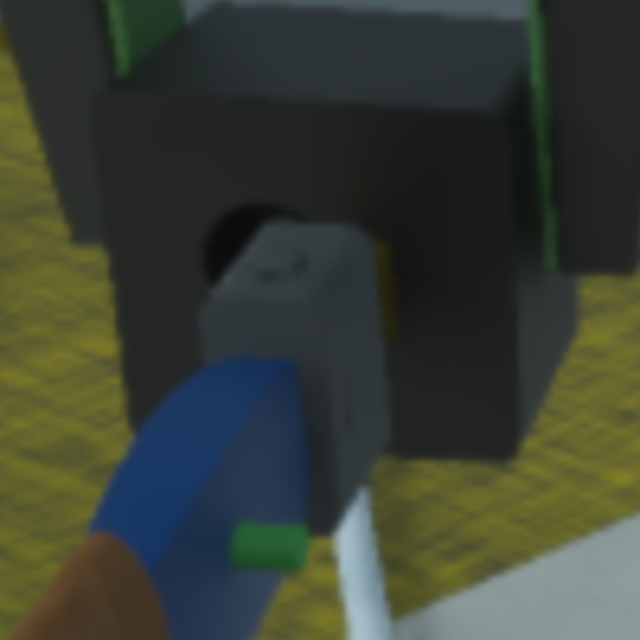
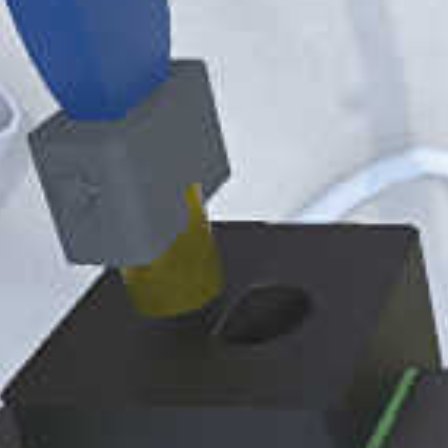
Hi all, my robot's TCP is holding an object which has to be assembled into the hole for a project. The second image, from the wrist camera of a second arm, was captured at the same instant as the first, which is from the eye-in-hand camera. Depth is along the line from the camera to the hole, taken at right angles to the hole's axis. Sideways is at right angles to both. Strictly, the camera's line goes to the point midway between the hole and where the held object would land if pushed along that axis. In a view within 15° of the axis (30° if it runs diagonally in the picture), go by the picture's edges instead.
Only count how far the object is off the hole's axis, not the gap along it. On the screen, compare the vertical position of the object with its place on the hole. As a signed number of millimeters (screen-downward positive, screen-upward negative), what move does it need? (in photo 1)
-0.7 mm
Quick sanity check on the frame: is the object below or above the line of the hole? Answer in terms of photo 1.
Below
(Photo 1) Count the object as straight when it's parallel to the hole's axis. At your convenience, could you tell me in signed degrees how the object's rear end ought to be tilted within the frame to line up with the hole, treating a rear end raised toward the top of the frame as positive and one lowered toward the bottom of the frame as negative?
+2.9°
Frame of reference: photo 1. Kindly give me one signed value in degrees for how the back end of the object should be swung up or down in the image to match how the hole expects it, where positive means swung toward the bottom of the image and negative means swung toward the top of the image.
-2.9°
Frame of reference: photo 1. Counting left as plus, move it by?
7.3 mm
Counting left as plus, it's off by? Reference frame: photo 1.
-7.3 mm
